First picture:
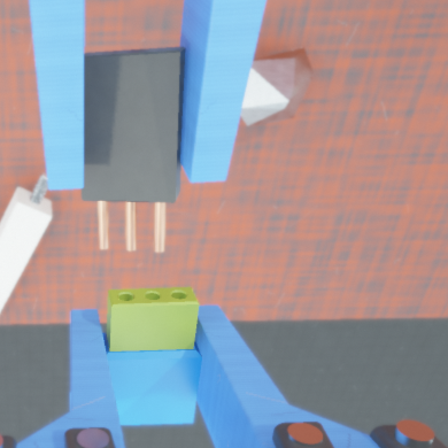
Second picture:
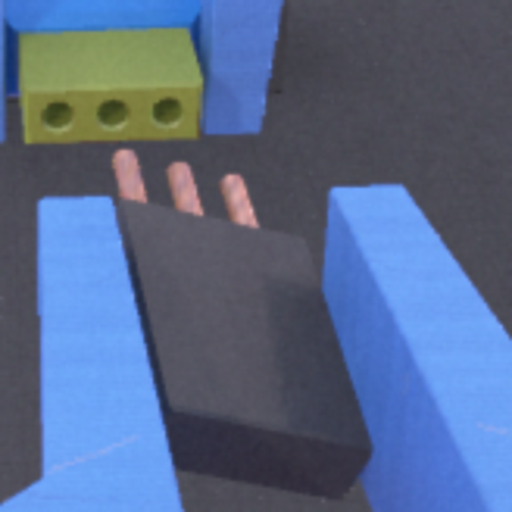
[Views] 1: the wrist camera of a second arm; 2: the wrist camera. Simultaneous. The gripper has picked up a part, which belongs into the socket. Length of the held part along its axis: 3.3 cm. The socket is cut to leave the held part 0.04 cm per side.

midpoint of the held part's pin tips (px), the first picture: [131, 248]
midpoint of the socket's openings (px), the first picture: [152, 295]
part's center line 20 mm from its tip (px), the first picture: [130, 138]
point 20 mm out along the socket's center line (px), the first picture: [160, 197]
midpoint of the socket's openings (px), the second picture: [112, 115]
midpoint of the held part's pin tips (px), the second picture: [178, 171]
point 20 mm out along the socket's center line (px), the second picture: [136, 240]
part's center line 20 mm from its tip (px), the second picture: [222, 327]
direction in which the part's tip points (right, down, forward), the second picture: [-0.03, -0.59, 0.80]
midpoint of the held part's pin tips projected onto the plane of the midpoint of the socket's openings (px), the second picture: [163, 109]
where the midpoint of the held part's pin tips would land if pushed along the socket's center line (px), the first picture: [128, 297]
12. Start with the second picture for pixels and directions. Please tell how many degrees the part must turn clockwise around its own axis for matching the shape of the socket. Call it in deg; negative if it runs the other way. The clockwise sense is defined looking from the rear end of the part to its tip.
-20
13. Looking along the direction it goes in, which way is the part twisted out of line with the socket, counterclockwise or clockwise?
It's twisted 20° clockwise out of line.
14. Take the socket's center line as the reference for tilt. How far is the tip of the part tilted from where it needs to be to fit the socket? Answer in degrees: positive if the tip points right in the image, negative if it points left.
-2°
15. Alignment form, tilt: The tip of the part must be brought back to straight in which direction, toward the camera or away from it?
The tip must be brought back 5° away from the camera.
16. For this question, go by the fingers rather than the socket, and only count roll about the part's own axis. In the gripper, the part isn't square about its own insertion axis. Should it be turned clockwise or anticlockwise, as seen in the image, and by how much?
anticlockwise, 20°
